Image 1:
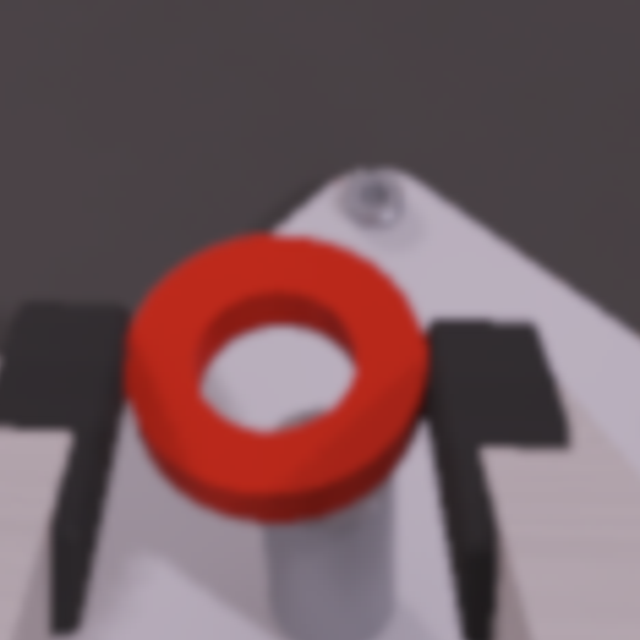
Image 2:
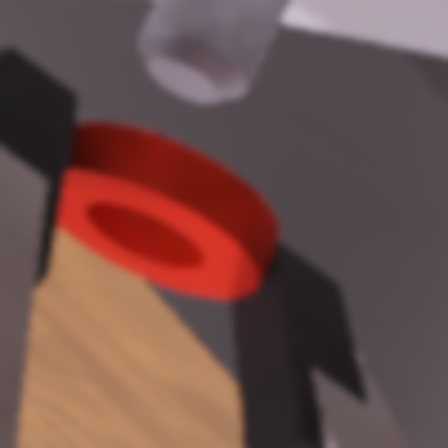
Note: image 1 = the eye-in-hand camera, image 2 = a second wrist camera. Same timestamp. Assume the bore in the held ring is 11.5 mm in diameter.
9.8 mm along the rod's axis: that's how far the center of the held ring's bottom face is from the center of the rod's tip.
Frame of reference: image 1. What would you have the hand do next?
Swing the held ring's tail end 3° further from the camera, pivoting on its leading end. Shift the held ring 3 mm to the right and 1 mm further from the camera. Then guide it straight on.

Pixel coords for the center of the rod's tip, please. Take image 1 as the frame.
(324, 453)

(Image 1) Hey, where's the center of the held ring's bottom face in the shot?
(279, 395)

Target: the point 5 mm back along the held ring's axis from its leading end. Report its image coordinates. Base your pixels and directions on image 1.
(274, 360)

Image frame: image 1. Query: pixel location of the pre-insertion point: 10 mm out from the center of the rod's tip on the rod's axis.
(320, 383)

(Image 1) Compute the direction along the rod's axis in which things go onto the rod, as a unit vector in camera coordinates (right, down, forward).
[0.04, 0.64, 0.77]

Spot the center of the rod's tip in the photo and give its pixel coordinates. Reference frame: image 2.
(183, 81)

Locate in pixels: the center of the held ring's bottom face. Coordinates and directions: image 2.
(167, 186)

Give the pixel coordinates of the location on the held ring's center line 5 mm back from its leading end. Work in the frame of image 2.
(145, 235)

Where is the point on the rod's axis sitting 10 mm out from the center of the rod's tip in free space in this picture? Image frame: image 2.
(135, 173)

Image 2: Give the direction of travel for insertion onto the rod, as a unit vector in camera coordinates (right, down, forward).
[0.43, -0.81, 0.41]

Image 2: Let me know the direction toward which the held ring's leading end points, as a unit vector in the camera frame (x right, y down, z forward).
[0.39, -0.81, 0.45]

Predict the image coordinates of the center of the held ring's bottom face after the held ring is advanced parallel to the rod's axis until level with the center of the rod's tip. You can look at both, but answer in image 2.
(213, 96)

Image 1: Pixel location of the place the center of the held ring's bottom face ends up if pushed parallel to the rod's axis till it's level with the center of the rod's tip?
(285, 463)

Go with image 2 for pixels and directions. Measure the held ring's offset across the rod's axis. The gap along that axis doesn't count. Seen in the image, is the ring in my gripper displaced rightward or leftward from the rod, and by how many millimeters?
Rightward, 3 mm

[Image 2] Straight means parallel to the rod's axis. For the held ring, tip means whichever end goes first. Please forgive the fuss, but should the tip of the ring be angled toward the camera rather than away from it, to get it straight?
Yes

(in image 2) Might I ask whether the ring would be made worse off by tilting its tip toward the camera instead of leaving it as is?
No
